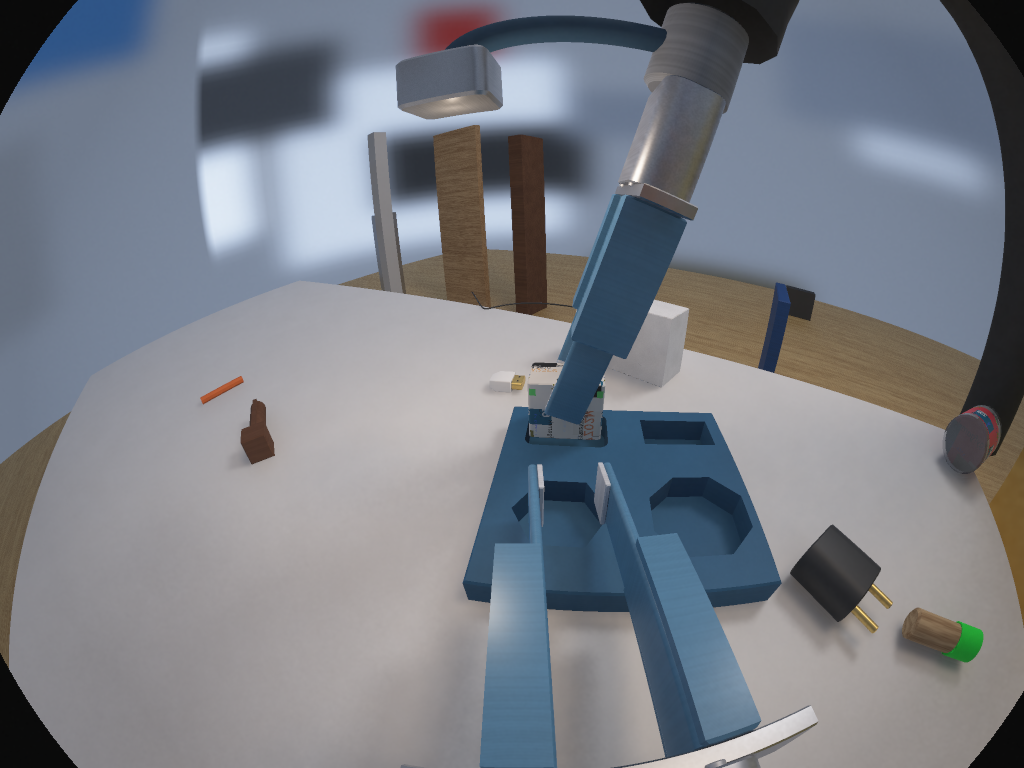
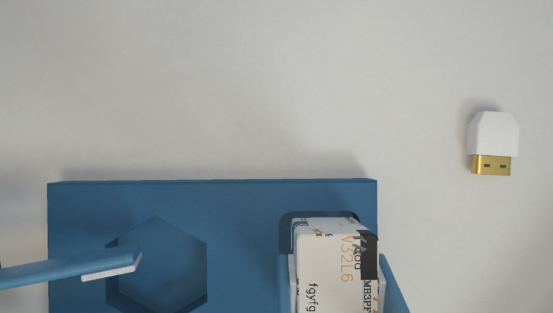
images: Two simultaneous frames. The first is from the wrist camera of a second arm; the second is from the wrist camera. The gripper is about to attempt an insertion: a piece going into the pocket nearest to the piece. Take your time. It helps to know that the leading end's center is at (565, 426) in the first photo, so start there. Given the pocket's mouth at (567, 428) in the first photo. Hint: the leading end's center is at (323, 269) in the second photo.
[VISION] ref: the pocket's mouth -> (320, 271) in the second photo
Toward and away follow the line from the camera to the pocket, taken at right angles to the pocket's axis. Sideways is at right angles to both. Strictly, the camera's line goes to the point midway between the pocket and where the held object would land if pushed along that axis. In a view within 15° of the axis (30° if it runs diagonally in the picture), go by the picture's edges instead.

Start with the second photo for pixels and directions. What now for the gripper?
It's lined up and straight, so push it straight in.

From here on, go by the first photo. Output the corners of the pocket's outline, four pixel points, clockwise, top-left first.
(530, 412), (605, 415), (608, 447), (523, 443)

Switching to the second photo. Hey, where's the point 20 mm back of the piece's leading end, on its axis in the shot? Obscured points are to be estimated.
(330, 284)

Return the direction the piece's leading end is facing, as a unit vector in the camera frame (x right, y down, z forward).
[-0.02, -0.01, 1.00]

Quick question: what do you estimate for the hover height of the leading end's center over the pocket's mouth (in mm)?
1.2

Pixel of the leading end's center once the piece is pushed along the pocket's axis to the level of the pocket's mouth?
(323, 268)

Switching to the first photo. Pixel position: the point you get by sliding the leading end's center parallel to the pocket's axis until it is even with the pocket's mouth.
(565, 427)
